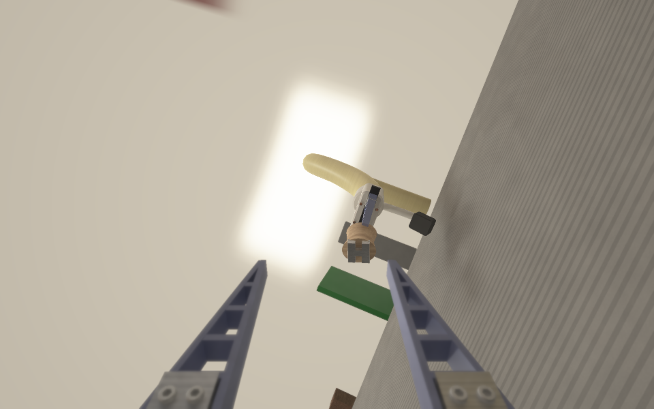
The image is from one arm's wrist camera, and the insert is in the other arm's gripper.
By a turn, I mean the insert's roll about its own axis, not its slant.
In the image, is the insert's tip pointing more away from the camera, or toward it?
toward

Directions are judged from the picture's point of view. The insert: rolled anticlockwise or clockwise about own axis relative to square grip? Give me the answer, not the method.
anticlockwise
